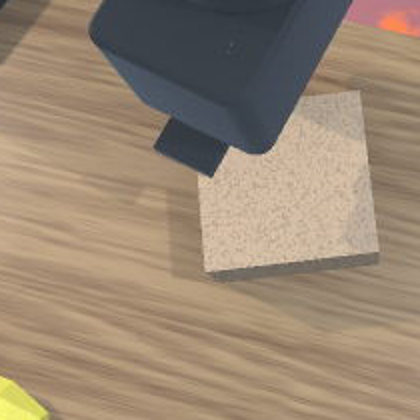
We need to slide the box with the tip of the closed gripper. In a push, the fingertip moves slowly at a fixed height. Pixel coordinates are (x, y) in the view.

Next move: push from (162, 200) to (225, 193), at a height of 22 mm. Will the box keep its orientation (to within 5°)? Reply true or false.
true
